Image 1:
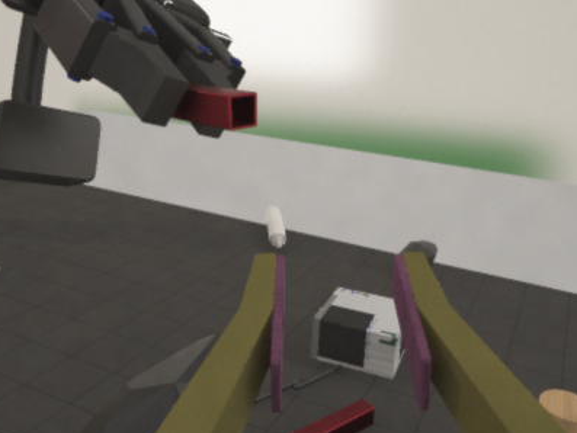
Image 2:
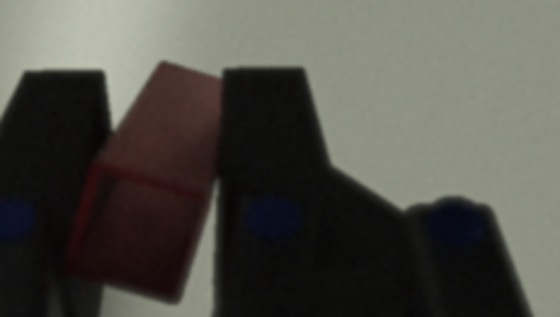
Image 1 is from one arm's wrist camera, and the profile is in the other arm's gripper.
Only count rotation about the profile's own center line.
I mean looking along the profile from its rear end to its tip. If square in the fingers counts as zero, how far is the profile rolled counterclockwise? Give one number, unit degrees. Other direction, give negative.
-18.1

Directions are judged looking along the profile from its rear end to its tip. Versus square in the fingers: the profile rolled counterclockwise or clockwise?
clockwise
